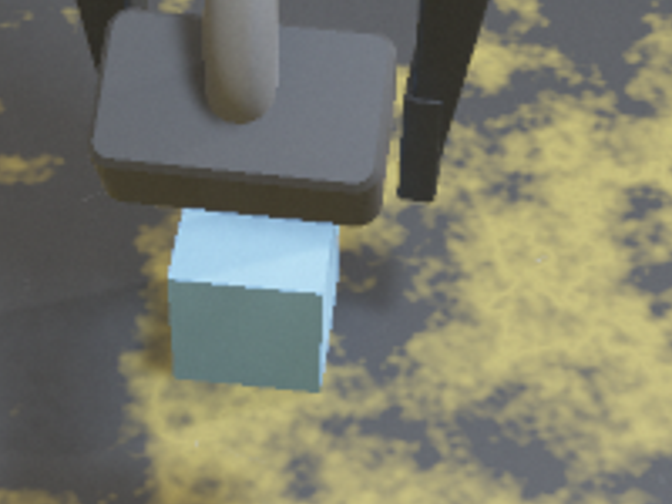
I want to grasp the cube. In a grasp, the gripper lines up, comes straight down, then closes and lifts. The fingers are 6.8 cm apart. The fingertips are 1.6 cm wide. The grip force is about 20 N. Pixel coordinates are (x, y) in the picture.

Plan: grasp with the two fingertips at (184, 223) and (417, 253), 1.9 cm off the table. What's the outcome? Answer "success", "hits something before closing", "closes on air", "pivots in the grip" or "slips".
success
